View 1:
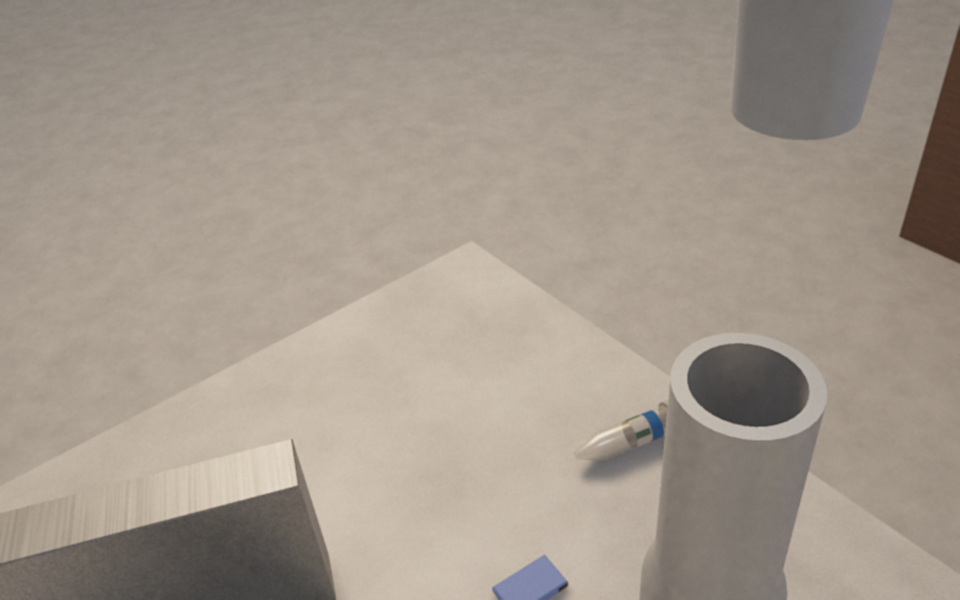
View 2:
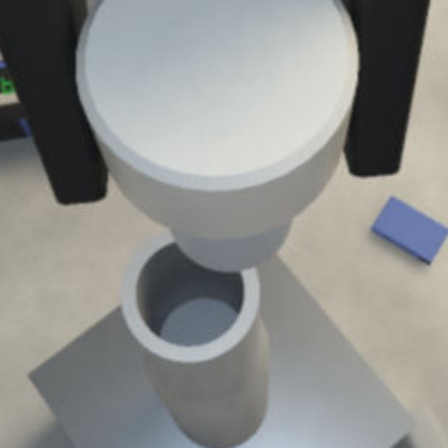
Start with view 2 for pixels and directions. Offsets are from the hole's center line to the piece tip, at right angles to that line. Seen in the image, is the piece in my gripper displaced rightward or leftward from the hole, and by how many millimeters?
Rightward, 8.0 mm
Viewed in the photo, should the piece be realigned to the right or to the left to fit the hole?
Left
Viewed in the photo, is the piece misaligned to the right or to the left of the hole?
Right
